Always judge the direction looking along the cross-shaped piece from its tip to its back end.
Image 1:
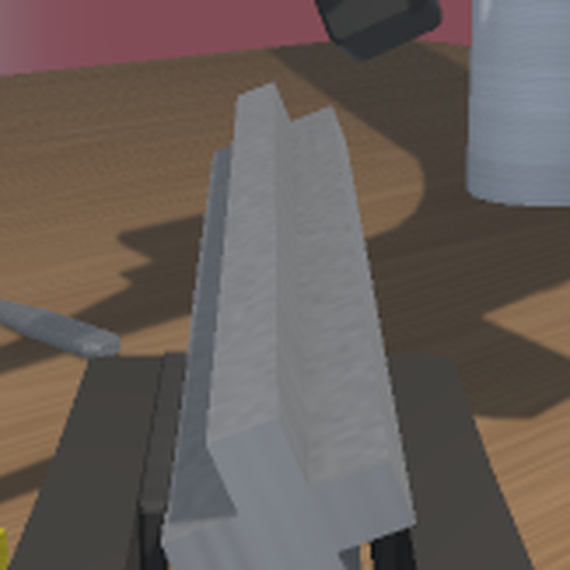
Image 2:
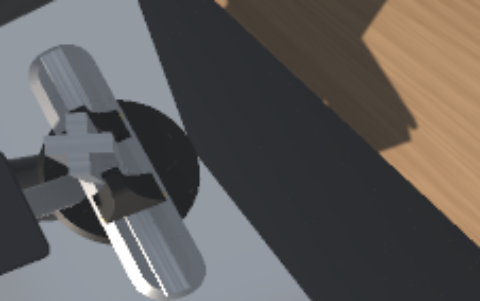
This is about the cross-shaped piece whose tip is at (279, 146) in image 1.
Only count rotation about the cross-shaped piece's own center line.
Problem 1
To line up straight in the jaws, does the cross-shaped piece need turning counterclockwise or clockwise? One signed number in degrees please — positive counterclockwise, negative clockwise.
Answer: 22
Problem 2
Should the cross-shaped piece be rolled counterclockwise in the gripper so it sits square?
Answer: Yes
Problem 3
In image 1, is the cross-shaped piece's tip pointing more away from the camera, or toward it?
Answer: Away
